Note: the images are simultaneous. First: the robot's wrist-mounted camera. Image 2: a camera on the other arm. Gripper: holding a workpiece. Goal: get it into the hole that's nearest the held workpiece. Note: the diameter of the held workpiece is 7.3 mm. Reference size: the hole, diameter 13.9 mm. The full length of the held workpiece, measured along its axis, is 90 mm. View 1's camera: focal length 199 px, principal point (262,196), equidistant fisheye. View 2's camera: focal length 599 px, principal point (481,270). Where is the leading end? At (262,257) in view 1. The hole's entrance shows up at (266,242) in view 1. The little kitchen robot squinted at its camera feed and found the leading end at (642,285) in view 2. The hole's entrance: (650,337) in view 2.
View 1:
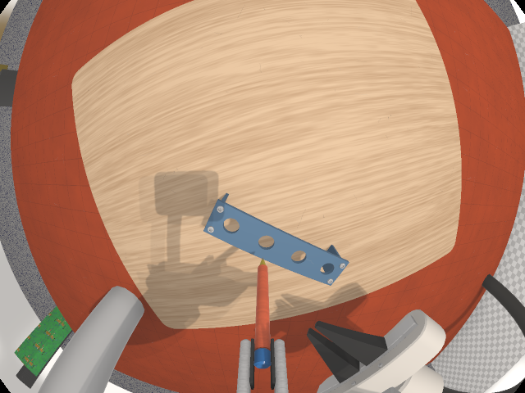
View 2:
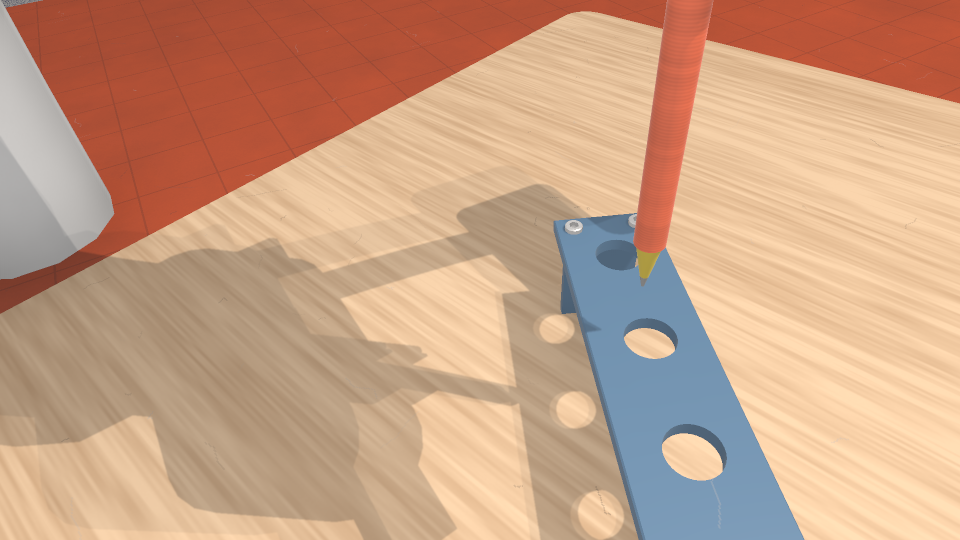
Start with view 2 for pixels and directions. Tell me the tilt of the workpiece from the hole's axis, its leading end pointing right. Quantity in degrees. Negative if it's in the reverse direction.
1
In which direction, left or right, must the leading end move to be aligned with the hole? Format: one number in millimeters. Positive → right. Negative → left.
4.5
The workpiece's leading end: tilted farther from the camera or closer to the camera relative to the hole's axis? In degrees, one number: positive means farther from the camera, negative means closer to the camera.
1
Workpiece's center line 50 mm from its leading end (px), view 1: (262,305)
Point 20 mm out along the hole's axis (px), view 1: (266,255)
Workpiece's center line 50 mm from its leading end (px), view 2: (674,95)
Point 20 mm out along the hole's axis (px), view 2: (662,283)
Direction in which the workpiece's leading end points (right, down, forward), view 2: [0.07, 0.72, 0.69]
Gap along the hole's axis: 18.9 mm
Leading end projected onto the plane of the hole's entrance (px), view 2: (632,336)
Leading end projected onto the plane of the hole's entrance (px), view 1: (262,246)
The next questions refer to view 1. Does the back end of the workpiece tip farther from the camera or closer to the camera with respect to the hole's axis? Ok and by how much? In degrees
Farther, 1 degree
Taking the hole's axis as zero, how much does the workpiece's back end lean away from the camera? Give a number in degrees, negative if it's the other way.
1
